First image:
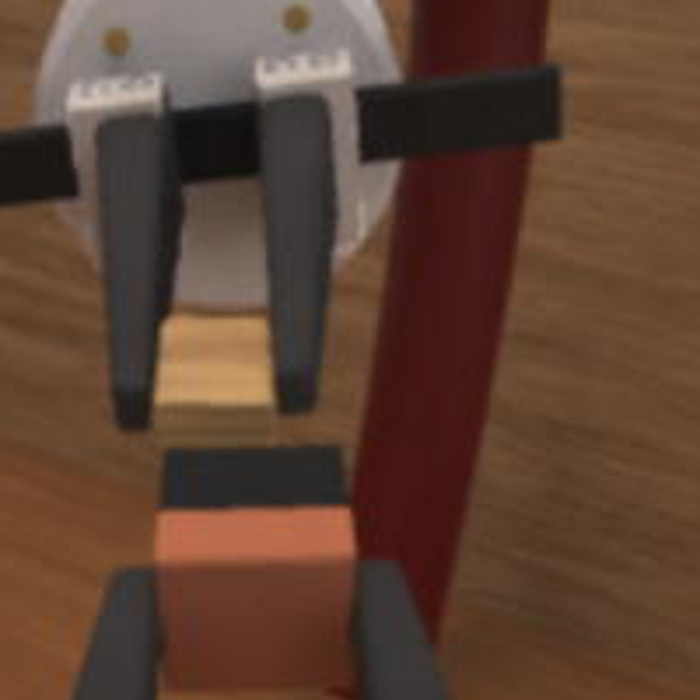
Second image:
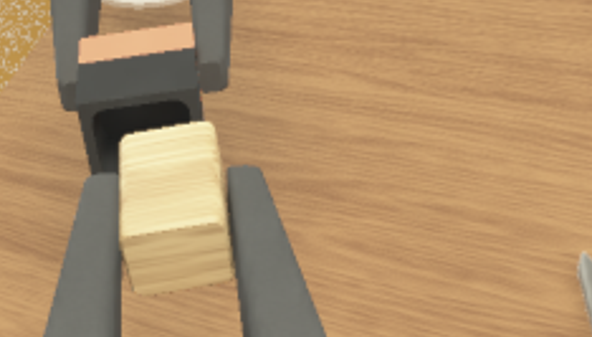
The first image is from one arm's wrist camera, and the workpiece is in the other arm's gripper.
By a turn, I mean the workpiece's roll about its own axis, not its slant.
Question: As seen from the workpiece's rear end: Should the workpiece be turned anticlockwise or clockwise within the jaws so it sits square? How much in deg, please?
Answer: 7.9° clockwise

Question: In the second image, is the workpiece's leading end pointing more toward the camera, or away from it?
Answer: Away

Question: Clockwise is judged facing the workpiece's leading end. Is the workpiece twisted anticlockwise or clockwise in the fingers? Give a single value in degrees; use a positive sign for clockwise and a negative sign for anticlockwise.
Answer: 7.9
